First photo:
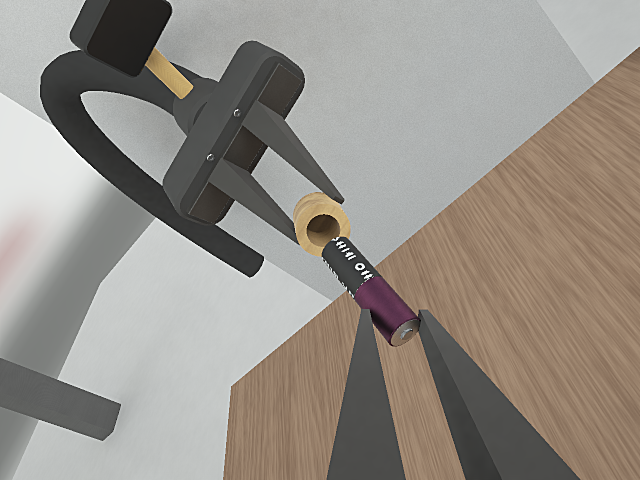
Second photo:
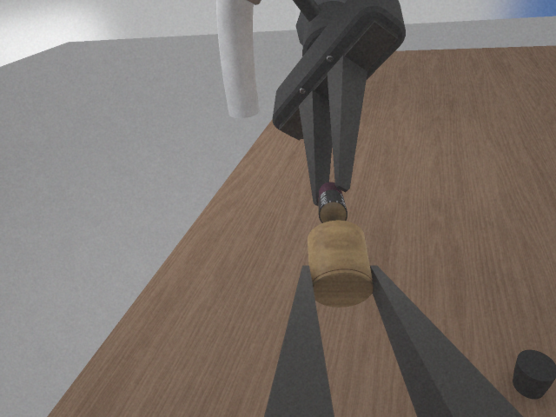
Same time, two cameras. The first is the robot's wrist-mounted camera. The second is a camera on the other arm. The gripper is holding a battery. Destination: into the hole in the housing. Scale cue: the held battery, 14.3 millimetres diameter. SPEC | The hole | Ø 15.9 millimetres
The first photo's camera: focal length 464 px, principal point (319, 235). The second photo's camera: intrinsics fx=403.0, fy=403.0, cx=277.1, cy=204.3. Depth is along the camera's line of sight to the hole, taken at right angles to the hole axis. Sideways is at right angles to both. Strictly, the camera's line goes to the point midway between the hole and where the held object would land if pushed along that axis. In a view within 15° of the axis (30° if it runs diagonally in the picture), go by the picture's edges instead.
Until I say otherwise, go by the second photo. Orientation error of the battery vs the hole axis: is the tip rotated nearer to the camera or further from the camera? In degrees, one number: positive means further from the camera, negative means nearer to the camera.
-32
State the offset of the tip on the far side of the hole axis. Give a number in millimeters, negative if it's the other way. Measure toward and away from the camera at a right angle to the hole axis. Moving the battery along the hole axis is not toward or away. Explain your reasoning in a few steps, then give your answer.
The second photo: tip at (333, 214), hole at (335, 239)
The first photo: tip at (335, 249), hole at (323, 230)
Let g be the gap along the axis, d the offset away from the second photo's camera, and s the offset to the right in the second photo
s ≈ 0.1 mm
In the second photo it looks 12.1 mm out along the axis: 0.78 g - 0.63 d = 12.1
In the first photo it looks 9.4 mm out along the axis: 0.3 g + 0.86 d + 0.41 s = 9.4
Solving: g = 19.0 mm, d = 4.3 mm
Final answer: 4.3
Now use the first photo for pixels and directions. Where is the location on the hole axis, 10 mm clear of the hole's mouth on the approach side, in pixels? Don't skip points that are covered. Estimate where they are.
(326, 236)
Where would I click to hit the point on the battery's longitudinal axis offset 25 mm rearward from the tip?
(367, 287)
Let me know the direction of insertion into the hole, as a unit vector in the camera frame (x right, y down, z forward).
[-0.11, -0.29, 0.95]
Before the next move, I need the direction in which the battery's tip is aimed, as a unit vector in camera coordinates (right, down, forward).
[-0.48, -0.58, 0.66]
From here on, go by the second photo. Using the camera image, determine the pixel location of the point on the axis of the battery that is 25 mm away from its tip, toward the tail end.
(331, 202)
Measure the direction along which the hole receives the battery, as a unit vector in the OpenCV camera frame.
[-0.01, 0.72, -0.70]
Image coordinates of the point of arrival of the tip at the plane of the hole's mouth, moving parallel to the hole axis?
(336, 245)
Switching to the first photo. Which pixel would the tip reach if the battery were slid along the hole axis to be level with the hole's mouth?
(329, 236)
